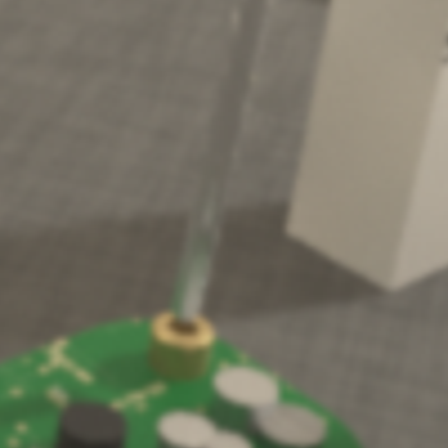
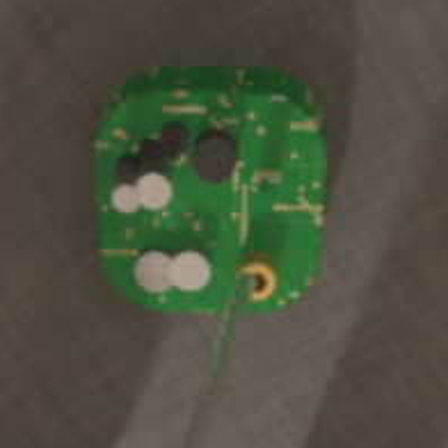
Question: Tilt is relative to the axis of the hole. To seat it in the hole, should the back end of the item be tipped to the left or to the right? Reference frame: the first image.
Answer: left
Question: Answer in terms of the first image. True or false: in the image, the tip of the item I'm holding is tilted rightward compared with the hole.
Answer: False
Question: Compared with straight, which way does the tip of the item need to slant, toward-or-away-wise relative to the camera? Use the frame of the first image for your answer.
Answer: Toward the camera
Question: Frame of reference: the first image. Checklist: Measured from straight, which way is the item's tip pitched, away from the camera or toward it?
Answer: The tip is pitched 7° away from the camera.
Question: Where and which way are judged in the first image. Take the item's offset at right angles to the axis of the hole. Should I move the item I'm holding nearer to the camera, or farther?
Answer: I should move it farther.
